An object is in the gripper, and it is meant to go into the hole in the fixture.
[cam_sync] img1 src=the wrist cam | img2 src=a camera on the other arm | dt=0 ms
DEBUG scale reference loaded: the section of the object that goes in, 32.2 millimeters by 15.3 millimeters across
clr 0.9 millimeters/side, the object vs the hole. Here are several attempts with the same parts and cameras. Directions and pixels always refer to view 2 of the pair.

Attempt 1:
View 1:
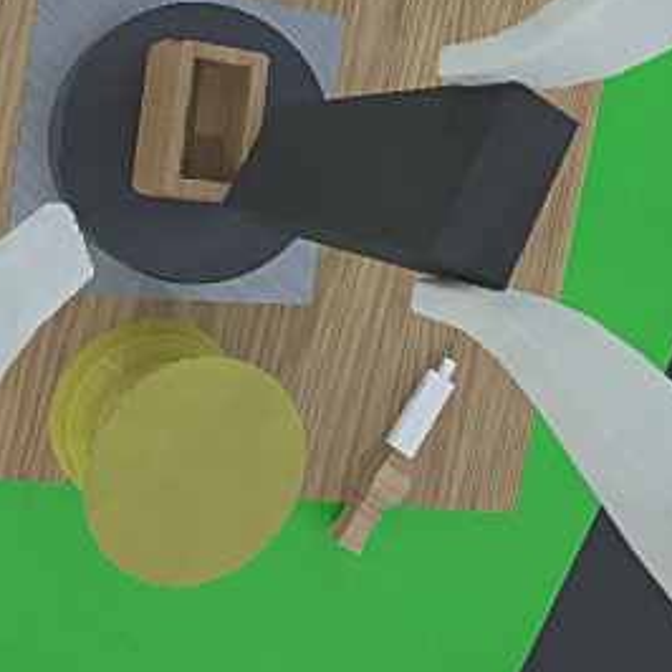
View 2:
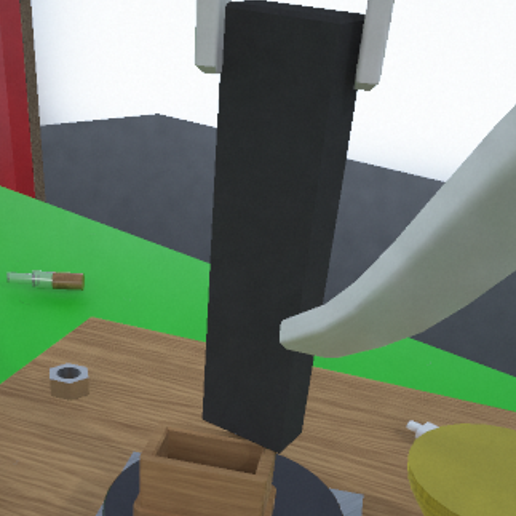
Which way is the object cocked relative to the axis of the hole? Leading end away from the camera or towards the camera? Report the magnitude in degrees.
away, 3°

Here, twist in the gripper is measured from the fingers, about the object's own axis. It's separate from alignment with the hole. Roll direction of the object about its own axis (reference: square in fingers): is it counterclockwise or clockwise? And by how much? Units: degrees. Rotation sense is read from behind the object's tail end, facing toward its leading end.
clockwise, 22°

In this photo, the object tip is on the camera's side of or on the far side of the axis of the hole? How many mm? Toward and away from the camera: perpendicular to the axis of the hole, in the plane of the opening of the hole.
far side, 15 mm

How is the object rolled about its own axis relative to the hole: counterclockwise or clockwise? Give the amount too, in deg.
clockwise, 22°

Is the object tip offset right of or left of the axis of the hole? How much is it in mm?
right, 13 mm

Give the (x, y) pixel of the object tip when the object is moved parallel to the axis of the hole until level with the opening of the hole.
[251, 430]

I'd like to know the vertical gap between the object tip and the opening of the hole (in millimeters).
1 mm

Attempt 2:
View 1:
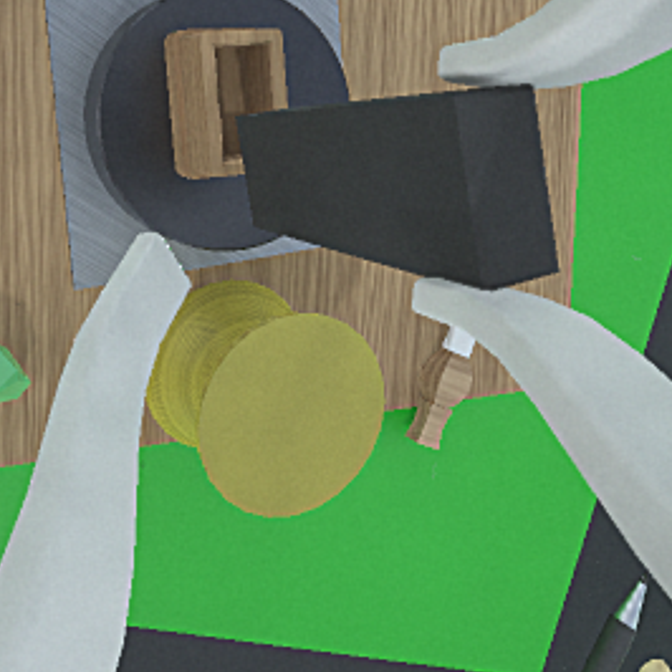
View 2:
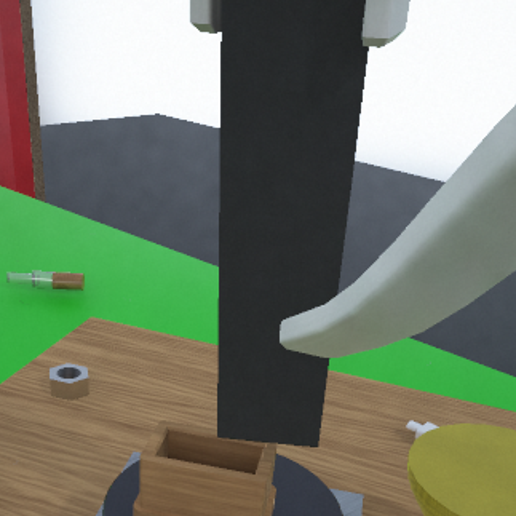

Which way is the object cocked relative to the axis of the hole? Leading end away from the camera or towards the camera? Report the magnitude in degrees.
away, 4°

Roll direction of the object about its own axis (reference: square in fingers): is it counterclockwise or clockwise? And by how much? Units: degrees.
counterclockwise, 17°

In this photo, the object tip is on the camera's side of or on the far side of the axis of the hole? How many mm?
camera's side, 2 mm

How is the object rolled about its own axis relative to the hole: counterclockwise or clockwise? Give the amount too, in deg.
counterclockwise, 4°

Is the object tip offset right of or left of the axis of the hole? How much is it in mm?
right, 19 mm

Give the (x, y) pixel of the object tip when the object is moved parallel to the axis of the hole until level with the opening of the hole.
[265, 459]

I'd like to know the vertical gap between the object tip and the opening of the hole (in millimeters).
11 mm
